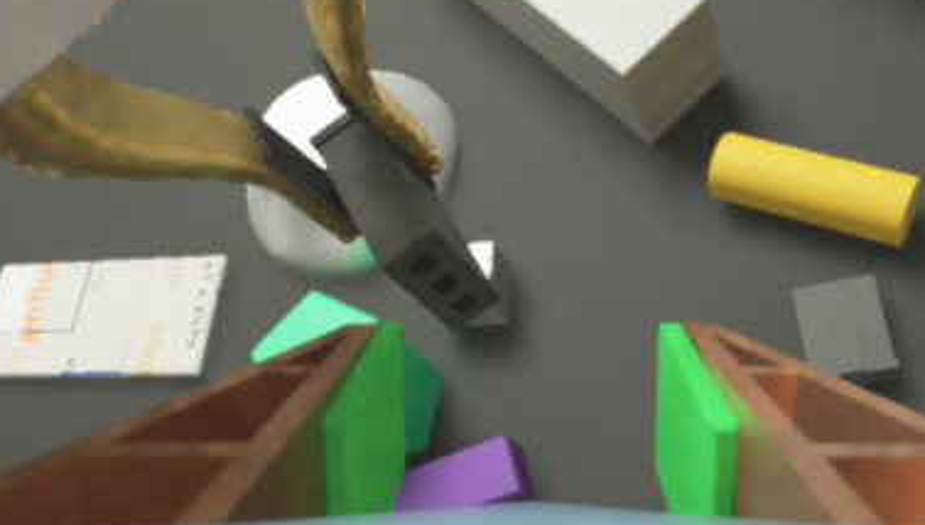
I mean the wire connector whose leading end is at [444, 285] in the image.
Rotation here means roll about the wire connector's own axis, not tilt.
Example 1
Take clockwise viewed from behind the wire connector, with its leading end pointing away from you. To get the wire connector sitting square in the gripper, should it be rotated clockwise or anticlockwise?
clockwise
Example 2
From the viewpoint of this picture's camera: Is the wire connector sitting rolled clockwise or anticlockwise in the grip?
clockwise
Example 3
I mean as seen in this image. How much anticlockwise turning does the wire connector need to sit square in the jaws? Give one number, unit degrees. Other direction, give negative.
4
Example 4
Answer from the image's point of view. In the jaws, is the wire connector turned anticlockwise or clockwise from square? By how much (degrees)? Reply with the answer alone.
clockwise, 4°
